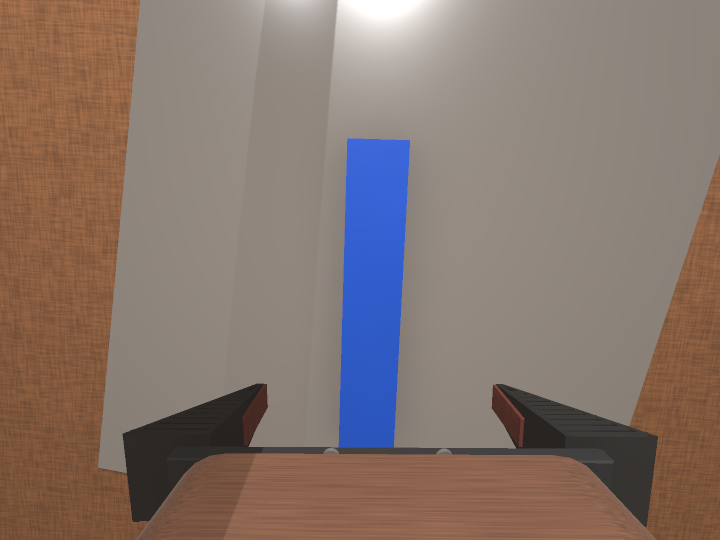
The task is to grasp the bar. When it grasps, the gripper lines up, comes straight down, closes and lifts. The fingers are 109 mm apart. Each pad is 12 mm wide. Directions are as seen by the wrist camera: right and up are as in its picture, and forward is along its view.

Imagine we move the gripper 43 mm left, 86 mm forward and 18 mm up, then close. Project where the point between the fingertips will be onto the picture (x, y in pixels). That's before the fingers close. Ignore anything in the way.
(316, 327)

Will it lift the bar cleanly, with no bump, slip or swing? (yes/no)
no

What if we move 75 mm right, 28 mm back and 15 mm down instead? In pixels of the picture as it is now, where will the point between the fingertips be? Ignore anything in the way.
(573, 463)

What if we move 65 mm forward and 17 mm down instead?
(373, 382)

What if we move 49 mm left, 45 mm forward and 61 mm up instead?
(297, 270)

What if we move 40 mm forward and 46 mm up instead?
(375, 294)
